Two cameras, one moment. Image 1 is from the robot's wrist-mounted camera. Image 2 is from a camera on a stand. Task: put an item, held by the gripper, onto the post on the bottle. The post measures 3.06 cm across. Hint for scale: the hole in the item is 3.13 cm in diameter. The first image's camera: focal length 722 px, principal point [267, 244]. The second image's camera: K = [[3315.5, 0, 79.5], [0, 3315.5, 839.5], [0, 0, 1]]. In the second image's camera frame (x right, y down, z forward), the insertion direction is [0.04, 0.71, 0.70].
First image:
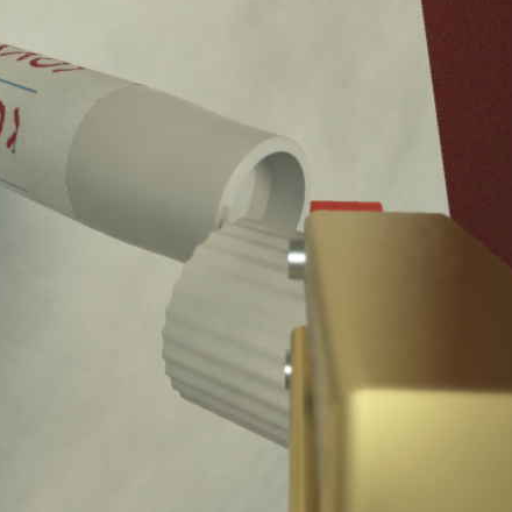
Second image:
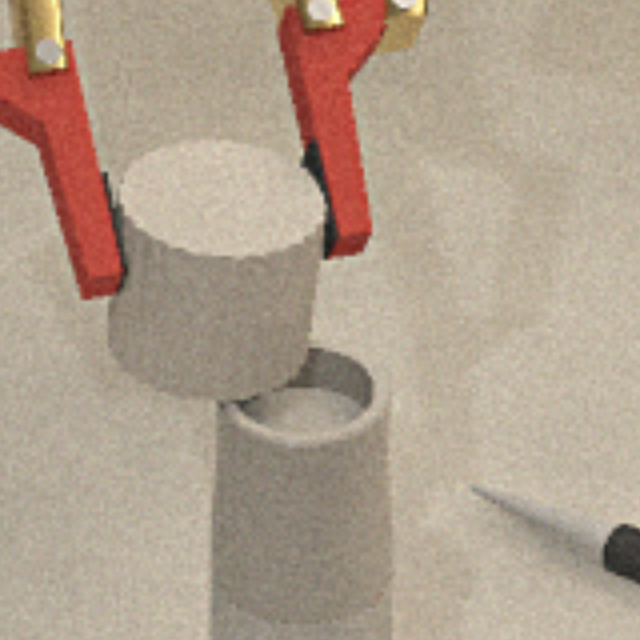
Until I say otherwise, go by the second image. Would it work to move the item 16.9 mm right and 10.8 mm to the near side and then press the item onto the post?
No. Tilt the item's tail end 5° left, pivoting on its leading end. Then make that move, and guide it straight on.
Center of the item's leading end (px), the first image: [229, 311]
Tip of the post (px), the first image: [267, 214]
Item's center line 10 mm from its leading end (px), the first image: [272, 327]
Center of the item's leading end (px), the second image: [207, 341]
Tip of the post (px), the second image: [303, 389]
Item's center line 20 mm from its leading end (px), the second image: [217, 246]
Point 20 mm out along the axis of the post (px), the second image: [304, 295]
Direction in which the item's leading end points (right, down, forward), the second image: [-0.06, 0.72, 0.70]
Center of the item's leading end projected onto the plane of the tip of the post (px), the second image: [207, 353]
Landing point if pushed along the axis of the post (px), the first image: [218, 306]
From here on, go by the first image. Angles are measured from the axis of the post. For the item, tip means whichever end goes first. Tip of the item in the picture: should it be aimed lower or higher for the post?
higher
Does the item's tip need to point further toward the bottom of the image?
No
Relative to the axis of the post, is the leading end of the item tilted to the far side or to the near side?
Far side
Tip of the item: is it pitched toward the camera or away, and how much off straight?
Away, 3°
